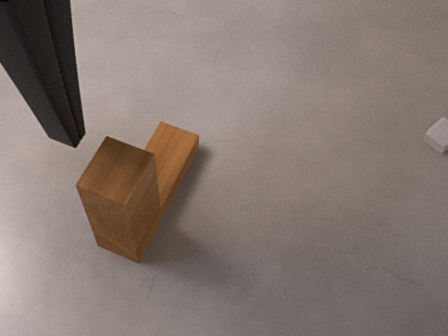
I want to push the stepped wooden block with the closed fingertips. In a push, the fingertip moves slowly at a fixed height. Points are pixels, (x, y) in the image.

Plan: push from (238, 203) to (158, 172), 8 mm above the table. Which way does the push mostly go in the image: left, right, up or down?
left

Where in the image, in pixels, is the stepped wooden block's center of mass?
(134, 193)

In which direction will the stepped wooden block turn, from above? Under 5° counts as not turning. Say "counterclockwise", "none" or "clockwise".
counterclockwise
